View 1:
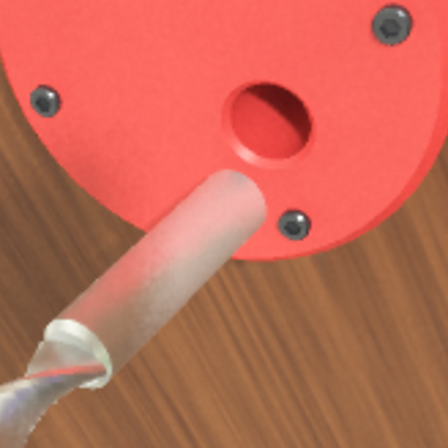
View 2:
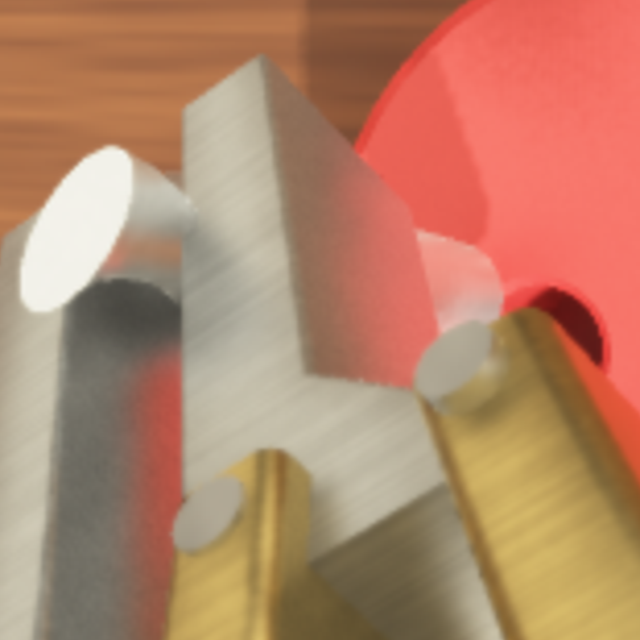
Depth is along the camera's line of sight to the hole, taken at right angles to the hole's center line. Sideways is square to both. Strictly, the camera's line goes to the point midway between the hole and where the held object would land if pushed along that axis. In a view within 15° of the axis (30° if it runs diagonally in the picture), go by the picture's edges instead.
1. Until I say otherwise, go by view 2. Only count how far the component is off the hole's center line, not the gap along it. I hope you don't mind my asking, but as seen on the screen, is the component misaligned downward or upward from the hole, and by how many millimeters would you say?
Upward, 7 mm
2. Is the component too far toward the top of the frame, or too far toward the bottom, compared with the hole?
Too far toward the top
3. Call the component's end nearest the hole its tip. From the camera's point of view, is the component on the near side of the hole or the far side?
The far side.
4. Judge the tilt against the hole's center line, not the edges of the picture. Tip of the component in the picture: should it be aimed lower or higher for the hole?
higher
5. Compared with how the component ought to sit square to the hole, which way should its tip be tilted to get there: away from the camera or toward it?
Toward it
